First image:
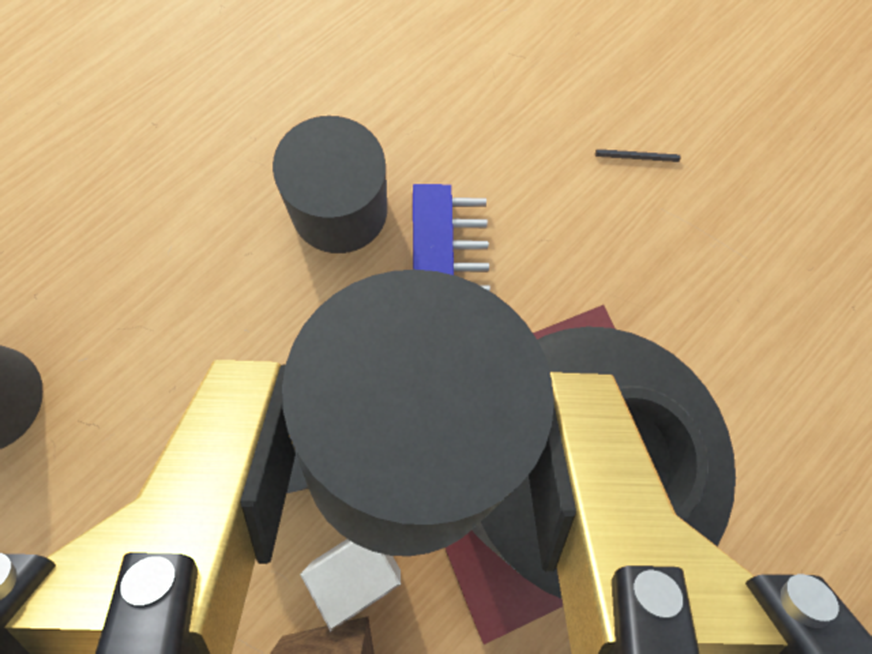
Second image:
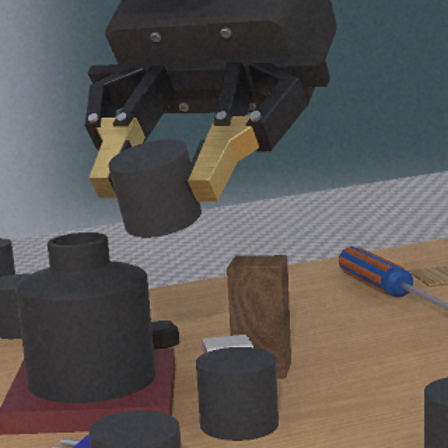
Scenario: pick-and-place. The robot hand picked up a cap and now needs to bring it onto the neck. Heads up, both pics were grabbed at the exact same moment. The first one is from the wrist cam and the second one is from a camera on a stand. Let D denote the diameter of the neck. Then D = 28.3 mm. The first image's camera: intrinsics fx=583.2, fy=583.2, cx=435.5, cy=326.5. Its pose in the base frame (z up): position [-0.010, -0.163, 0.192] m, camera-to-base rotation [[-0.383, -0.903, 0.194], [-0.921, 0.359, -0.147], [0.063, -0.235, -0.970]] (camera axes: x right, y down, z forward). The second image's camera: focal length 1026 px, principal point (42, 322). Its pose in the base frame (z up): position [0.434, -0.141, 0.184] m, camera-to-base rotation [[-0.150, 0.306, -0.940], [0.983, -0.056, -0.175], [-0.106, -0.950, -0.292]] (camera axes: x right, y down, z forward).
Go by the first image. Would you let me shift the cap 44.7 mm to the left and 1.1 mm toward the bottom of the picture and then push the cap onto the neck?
No. That move goes the wrong way. Swing the cap's tail end 3.0° to the left and 14.1° toward the bottom of the picture, pivoting on its leading end. Move the cap 44.7 mm to the right and 1.1 mm toward the bottom of the picture. Then guide it straight on.
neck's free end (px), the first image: (638, 458)
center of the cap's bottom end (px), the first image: (405, 450)
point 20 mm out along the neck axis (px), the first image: (688, 456)
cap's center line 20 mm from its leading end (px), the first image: (414, 411)
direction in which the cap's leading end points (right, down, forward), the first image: [-0.11, 0.46, 0.88]
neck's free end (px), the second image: (77, 239)
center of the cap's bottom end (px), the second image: (163, 219)
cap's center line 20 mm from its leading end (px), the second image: (152, 177)
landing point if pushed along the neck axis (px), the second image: (164, 242)
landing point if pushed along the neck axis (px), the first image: (404, 452)

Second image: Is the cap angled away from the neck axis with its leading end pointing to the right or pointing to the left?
right

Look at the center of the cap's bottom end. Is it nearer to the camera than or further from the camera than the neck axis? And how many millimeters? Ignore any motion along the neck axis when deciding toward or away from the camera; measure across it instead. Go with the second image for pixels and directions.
22.1 mm nearer

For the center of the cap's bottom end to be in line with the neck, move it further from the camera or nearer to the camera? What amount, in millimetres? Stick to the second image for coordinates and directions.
22.1 mm further
